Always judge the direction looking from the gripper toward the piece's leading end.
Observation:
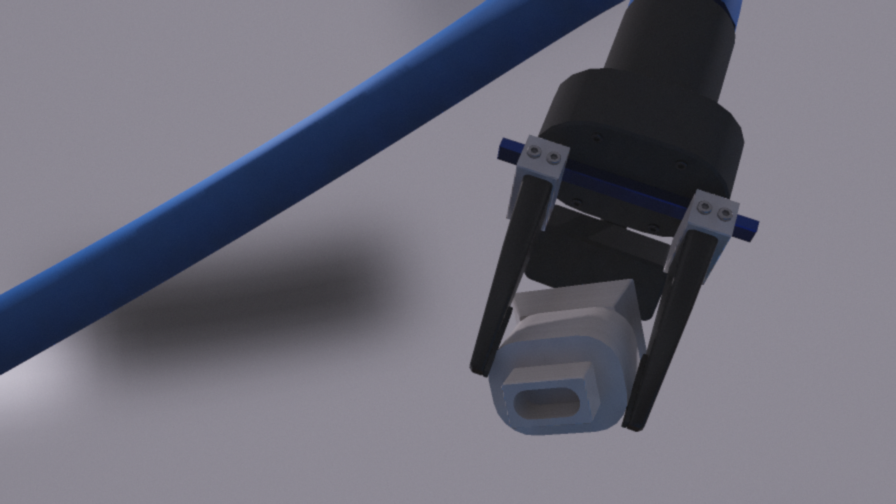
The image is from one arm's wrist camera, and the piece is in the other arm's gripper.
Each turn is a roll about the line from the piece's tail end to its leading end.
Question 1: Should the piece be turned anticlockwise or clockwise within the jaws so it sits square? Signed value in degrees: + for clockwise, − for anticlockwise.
-29.2

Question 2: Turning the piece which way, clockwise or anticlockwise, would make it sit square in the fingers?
anticlockwise
